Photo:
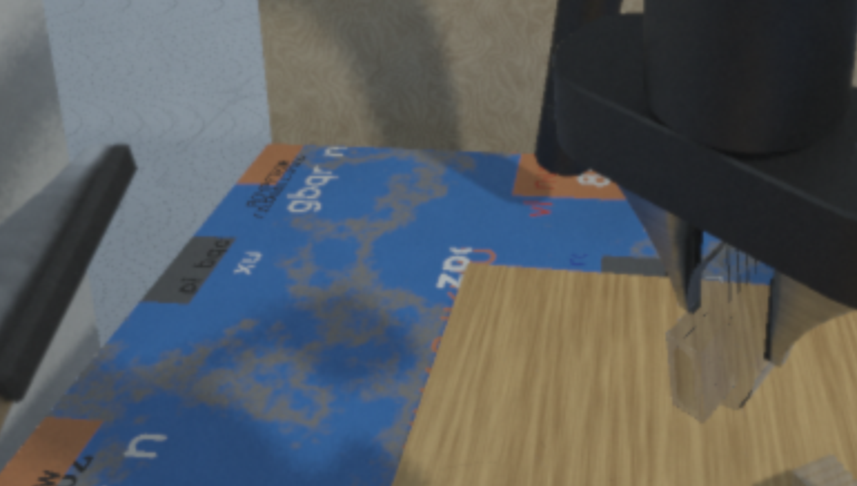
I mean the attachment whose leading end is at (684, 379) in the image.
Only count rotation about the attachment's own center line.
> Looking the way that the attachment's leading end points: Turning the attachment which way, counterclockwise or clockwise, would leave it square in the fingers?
counterclockwise
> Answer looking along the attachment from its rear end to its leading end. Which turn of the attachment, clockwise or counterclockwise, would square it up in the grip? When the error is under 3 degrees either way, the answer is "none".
counterclockwise
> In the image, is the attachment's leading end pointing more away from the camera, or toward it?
toward
